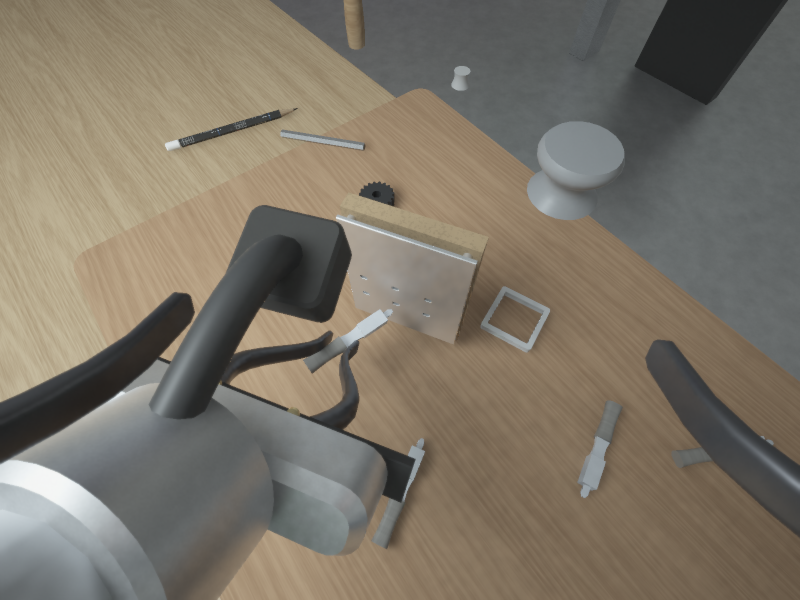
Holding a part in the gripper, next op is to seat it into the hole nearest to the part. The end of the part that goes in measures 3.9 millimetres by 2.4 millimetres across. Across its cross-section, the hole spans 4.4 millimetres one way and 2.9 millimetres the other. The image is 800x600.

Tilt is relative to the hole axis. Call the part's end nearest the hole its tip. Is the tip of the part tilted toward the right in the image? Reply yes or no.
yes

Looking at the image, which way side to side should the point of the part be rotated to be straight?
Left
